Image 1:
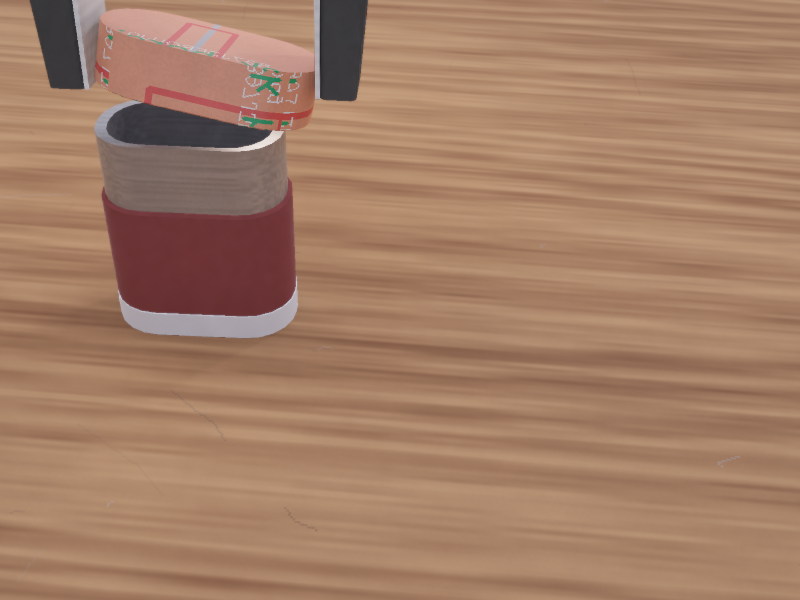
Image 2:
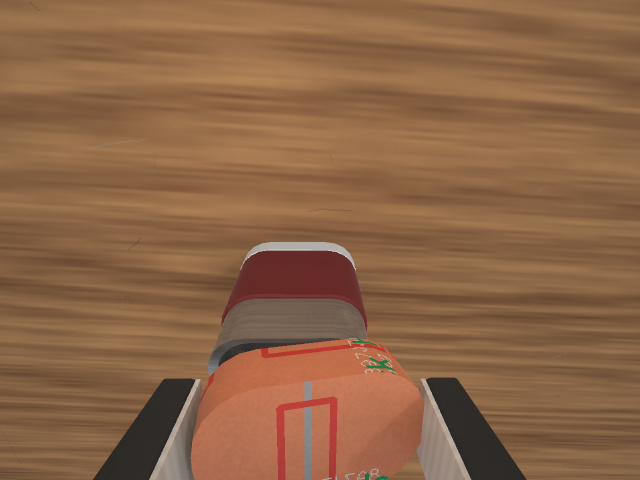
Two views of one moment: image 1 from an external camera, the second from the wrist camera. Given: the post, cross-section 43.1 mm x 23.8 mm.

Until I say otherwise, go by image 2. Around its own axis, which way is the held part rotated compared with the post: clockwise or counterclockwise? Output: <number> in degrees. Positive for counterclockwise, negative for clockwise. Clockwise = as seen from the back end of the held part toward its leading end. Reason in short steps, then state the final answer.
Across its leading end, its midline runs from (201, 411) to (397, 382)
Matched to the post, that would run from (201, 413) to (397, 381)
So it's rolled about 1° clockwise
Final answer: -1
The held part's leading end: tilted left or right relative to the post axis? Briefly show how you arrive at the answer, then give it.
Leading end at (305, 396)
10 mm back along its center line: (314, 429)
If it were straight, that would be at (304, 437)
The difference has a component of 8.7 px right
At about 4.7 px/mm, that's 8.7 / 4.7 = 1.9 mm
Its back end leans asin(1.9 / 10) = 11° that way, so its leading end points left
Final answer: left
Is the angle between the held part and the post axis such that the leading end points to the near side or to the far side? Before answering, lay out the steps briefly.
Leading end at (305, 396)
10 mm back along its center line: (314, 429)
If it were straight, that would be at (304, 437)
The difference has a component of 6.1 px to the near side
At about 3.08 px/mm, that's 6.1 / 3.08 = 2.0 mm
Its back end leans asin(2.0 / 10) = 12° that way, so its leading end points to the far side
Final answer: far side
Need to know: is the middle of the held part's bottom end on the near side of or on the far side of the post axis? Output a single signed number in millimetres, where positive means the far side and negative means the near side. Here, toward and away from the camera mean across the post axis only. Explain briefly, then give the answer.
Image 2: leading end at (305, 396), post at (291, 373)
Image 1: leading end at (205, 97), post at (191, 124)
Let g be the gap along the axis, d the offset away from image 2's camera, and s the offset to the right in image 2
s ≈ 3.9 mm
In image 2 it looks 4.9 mm out along the axis: 0.74 g + 0.67 d - 0.02 s = 4.9
In image 1 it looks 5.8 mm out along the axis: 0.89 g - 0.44 d - 0.13 s = 5.8
Solving: g = 7.0 mm, d = -0.3 mm
Final answer: -0.3
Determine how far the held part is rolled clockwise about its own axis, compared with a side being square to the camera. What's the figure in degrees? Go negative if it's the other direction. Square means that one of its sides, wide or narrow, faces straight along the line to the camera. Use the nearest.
12
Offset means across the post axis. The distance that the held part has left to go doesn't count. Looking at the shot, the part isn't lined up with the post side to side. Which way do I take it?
Left
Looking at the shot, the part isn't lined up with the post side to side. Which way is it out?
Right
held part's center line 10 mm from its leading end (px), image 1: (211, 53)
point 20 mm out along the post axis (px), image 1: (182, 41)
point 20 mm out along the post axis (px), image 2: (285, 452)
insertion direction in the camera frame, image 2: [-0.01, -0.41, 0.91]
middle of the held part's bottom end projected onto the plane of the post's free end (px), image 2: (306, 373)
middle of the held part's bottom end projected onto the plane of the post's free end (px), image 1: (208, 124)
